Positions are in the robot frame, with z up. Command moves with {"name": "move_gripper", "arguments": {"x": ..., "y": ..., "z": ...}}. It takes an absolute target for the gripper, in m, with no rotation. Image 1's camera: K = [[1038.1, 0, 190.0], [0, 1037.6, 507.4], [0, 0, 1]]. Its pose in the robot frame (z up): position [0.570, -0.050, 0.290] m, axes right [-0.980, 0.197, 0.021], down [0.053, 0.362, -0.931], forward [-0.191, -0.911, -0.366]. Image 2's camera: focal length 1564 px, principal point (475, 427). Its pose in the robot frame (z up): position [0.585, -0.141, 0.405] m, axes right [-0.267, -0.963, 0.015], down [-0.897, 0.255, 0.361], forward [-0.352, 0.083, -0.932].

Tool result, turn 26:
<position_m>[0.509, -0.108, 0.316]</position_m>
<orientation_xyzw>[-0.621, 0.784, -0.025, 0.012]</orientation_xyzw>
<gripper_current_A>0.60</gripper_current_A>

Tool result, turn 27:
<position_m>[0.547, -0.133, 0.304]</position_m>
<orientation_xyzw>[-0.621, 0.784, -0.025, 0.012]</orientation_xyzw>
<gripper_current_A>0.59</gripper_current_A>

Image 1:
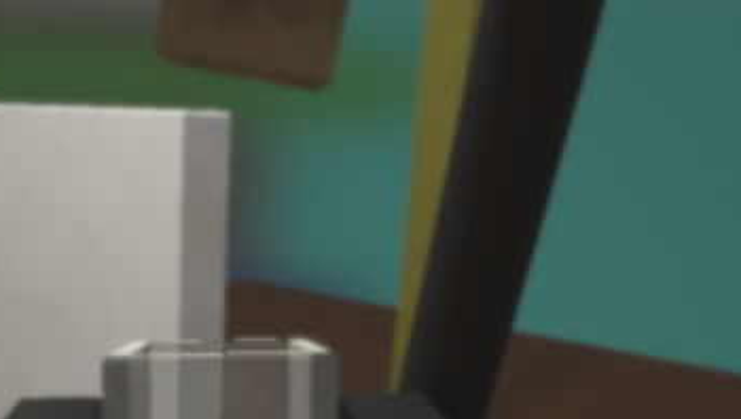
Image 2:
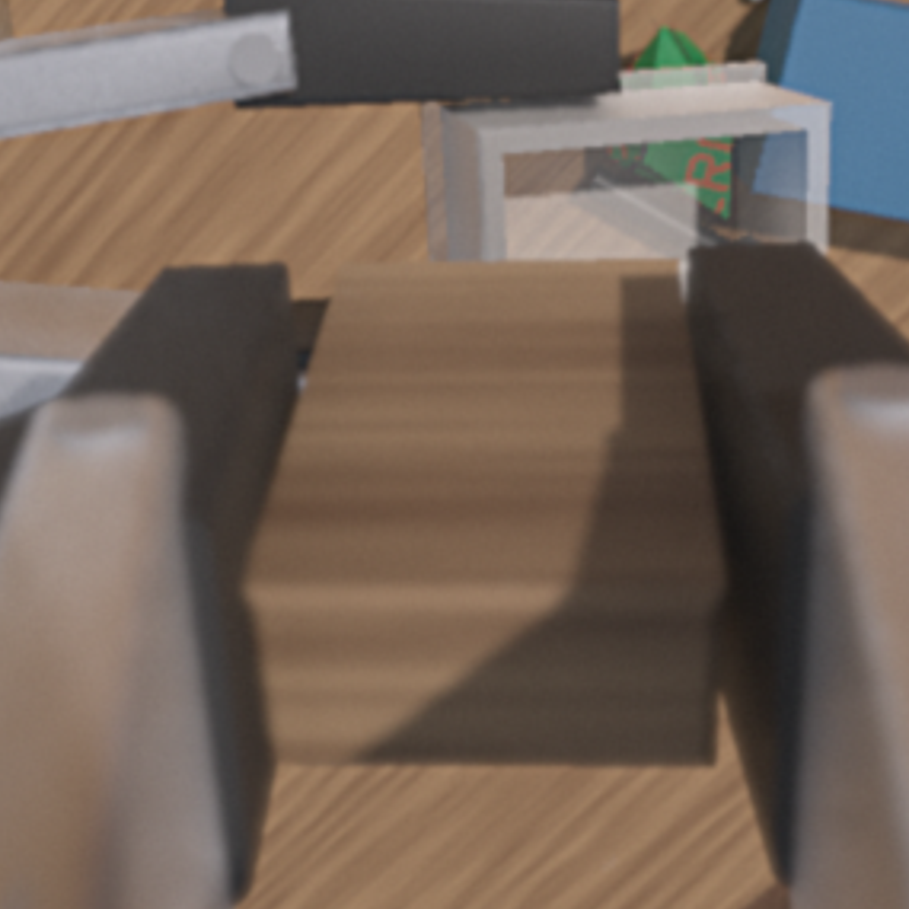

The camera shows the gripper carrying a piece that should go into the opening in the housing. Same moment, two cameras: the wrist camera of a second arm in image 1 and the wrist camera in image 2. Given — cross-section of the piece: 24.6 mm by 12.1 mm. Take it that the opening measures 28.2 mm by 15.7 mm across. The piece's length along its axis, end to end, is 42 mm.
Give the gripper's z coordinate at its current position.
0.304 m
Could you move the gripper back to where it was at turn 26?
{"name": "move_gripper", "arguments": {"x": 0.509, "y": -0.108, "z": 0.316}}
